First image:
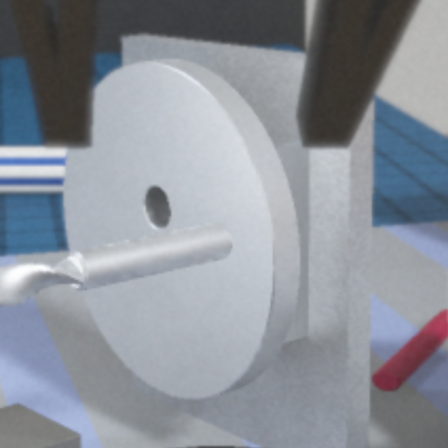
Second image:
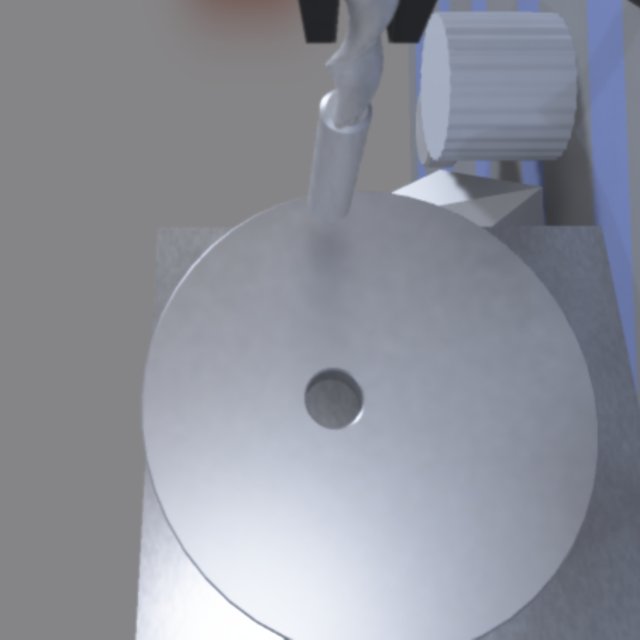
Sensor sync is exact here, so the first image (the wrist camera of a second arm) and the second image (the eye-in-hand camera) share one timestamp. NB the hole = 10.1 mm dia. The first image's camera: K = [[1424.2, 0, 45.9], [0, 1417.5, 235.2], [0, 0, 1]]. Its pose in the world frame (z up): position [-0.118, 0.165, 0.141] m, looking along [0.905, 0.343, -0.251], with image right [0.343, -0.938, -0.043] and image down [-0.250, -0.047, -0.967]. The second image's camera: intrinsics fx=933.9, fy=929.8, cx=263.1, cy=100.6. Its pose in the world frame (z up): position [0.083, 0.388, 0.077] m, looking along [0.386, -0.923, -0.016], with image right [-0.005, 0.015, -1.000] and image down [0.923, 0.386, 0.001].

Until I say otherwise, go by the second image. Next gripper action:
Move the held part 9 mm to the right and 33 mm nearer to the camera. Then guide it straight in.
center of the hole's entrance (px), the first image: (156, 207)
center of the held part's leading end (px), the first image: (222, 240)
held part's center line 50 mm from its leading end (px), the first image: (21, 283)
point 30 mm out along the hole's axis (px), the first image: (49, 229)
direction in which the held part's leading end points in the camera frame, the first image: [0.85, -0.17, 0.50]
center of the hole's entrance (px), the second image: (334, 398)
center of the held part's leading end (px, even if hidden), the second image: (328, 204)
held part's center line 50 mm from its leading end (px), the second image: (354, 65)
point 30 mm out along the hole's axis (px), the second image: (350, 351)
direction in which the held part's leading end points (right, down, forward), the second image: [-0.01, 0.49, 0.87]
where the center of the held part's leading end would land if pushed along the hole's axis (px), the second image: (325, 221)
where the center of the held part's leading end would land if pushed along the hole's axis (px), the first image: (252, 233)
